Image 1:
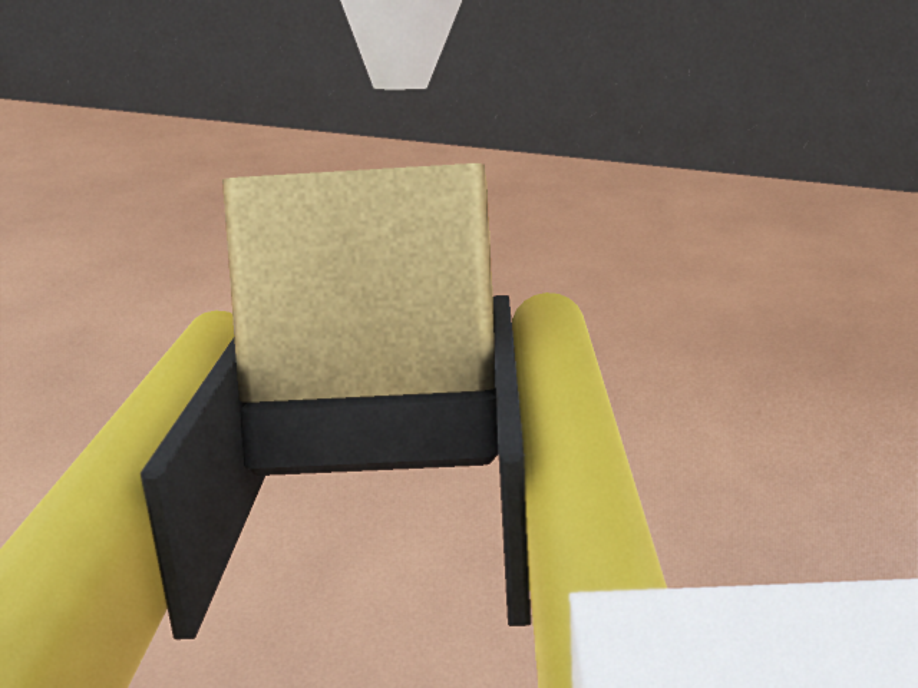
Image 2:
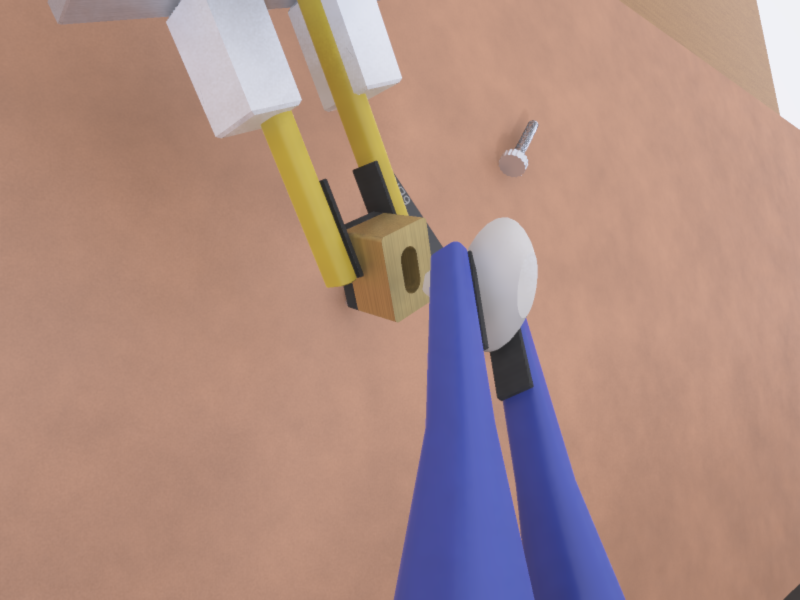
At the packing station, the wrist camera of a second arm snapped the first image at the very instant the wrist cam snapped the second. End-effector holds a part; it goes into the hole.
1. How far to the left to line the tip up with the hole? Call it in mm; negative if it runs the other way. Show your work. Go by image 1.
Tip at (400,88), hole at (373,184)
Gap along the axis ≈ 8.9 mm
Pushed straight in, it lands at (406,183)
Its miss has a component of 32.5 px to the right
Scale that way ≈ 10.68 px/mm
Offset = 32.5 / 10.68 = 3.0 mm
=> 3.0
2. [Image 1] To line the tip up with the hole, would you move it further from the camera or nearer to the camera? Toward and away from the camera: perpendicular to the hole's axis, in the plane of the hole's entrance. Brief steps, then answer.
Image 1: tip at (400,88), hole at (373,184)
Image 2: tip at (426,282), hole at (410,270)
Let g be the gap along the axis, d the offset away from image 1's camera, and s the offset to the right in image 1
s ≈ 3.0 mm
In image 1 it looks 8.8 mm out along the axis: 1.0 g - 0.08 d = 8.8
In image 2 it looks 2.8 mm across the axis (down is positive): 0.81 d + 0.59 s = 2.8
Solving: g = 8.9 mm, d = 1.3 mm
=> nearer
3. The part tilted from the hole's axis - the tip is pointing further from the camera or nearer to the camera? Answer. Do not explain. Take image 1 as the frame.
further
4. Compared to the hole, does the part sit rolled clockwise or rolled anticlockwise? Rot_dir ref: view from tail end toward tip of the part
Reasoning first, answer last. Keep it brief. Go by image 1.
Across its tip, its midline runs from (390,87) to (411,89)
Matched to the hole, that would run from (386,87) to (414,88)
So it's rolled about 34° clockwise
=> clockwise
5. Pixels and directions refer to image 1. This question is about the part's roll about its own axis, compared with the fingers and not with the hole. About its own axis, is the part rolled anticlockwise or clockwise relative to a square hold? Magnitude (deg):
anticlockwise, 22°
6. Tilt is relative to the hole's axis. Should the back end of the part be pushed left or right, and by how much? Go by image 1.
Left, 4°
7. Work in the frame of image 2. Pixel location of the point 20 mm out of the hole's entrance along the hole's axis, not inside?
(460,280)
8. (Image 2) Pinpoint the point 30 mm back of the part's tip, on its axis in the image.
(501,284)
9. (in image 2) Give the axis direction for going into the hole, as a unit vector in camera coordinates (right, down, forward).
[-0.73, -0.20, 0.65]
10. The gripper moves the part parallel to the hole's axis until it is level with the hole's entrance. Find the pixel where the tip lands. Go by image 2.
(405,277)
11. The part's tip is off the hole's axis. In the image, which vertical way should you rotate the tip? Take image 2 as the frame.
Up
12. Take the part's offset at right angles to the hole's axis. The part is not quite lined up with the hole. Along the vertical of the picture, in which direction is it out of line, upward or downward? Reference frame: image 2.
Downward
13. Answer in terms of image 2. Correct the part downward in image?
No
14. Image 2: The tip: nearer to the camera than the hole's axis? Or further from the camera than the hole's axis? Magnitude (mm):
nearer, 1.7 mm
